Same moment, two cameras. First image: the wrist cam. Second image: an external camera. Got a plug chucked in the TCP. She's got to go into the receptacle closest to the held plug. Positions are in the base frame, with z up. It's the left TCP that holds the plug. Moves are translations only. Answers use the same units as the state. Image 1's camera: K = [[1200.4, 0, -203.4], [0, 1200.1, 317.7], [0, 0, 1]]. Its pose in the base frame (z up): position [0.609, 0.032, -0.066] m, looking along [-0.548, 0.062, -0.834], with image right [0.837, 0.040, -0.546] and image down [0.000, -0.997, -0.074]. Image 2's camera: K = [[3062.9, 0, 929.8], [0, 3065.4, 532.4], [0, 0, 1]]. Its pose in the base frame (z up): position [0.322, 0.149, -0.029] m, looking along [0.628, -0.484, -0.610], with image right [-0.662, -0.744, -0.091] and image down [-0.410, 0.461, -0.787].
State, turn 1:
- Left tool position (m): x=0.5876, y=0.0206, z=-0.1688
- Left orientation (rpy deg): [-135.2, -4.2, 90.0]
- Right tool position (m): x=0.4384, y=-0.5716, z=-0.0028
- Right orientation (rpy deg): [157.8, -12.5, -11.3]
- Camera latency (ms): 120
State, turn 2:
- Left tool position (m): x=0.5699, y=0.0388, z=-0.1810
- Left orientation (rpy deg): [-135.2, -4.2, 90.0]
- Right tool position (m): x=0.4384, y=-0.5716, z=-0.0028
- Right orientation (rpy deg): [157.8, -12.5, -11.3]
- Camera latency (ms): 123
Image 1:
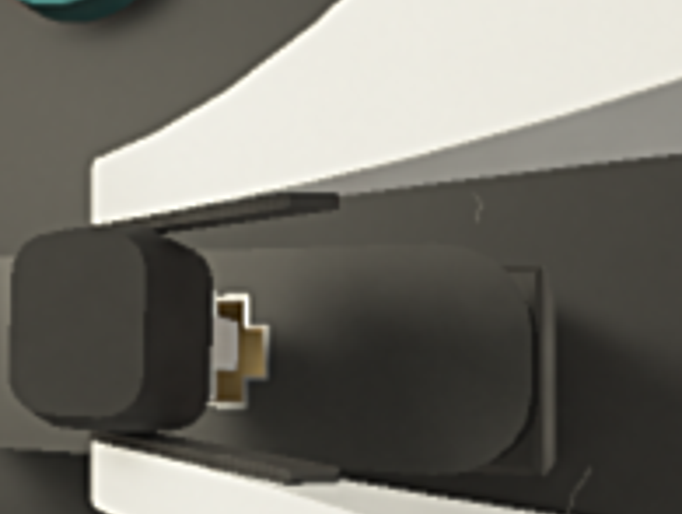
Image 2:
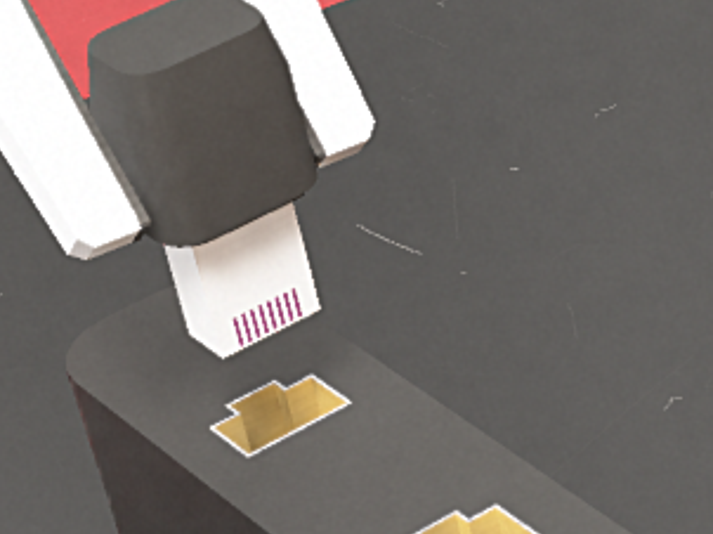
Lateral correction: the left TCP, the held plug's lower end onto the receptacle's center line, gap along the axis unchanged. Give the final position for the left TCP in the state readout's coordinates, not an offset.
x=0.5699, y=0.0388, z=-0.1810
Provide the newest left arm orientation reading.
[-135.2, -4.2, 90.0]
